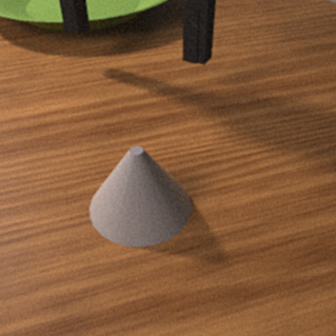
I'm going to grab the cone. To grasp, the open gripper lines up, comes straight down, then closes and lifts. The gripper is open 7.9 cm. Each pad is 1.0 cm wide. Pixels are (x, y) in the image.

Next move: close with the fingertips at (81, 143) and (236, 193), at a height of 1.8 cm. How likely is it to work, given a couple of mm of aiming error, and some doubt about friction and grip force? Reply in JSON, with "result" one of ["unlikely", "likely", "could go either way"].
{"result": "could go either way"}
